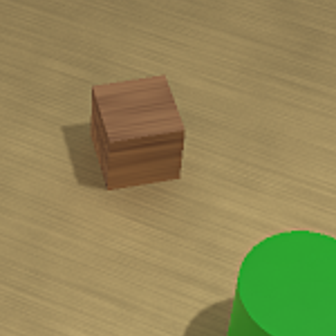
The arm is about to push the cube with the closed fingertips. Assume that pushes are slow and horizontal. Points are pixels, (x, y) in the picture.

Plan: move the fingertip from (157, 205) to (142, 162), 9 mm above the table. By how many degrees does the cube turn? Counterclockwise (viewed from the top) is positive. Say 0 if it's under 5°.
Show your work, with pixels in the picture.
In the picture, it goes mostly up.
The center of mass is at (136, 132). Projected to the push's height, it's at (135, 140).
The push's line passes through the center of mass.
Pushing up, through the center of mass, slides it with almost no turn.
Answer: 0
